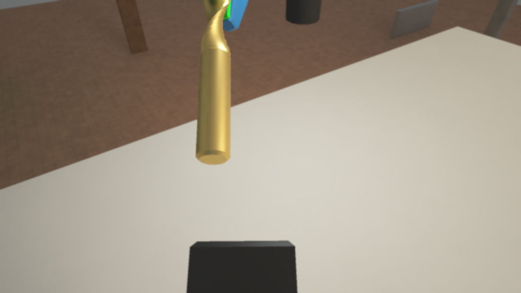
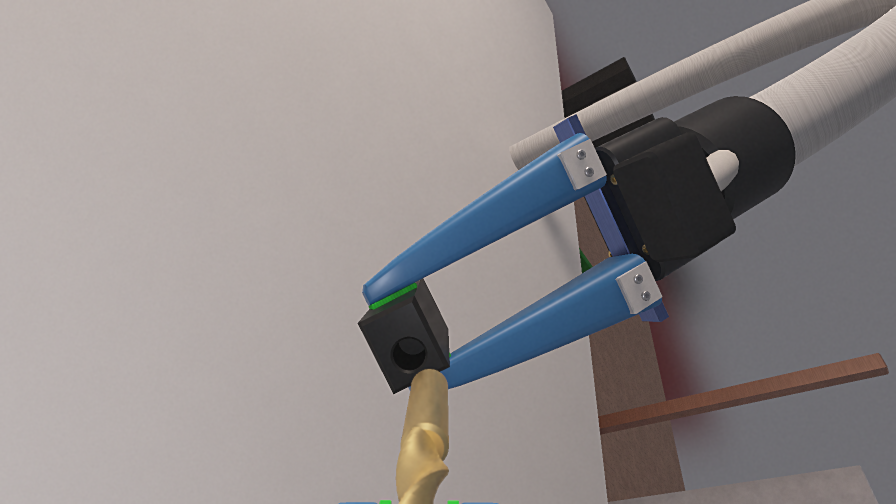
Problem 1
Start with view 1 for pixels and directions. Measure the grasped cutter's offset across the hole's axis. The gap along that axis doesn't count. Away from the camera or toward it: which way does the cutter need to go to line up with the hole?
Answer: away
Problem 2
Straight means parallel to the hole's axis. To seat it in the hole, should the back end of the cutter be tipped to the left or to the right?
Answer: right
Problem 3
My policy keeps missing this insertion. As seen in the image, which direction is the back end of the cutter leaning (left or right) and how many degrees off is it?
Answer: Left, 1.6 degrees
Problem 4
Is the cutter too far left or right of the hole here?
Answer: left
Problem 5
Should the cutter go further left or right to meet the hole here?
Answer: right
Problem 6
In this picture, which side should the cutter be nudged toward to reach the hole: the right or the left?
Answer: It should be nudged toward the right.
